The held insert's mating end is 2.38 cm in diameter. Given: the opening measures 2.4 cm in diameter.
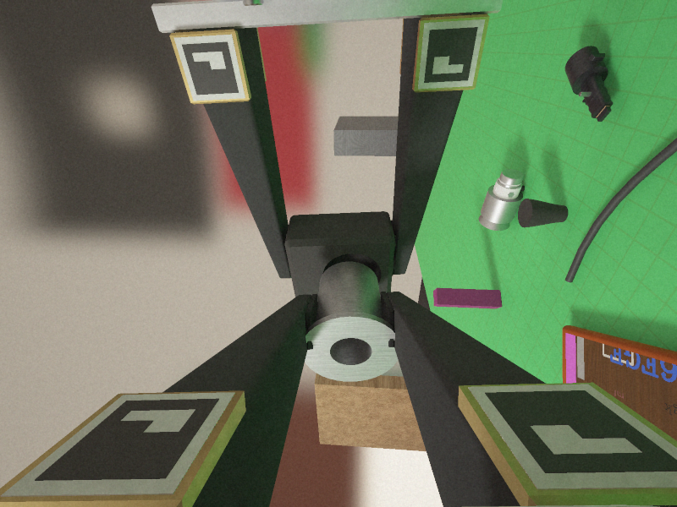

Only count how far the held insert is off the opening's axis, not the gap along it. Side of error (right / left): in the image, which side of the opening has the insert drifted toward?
Left
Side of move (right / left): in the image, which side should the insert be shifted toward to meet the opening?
Right
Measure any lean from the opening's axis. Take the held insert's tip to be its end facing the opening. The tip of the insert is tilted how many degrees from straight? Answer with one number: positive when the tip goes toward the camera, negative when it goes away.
-5°
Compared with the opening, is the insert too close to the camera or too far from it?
Too far
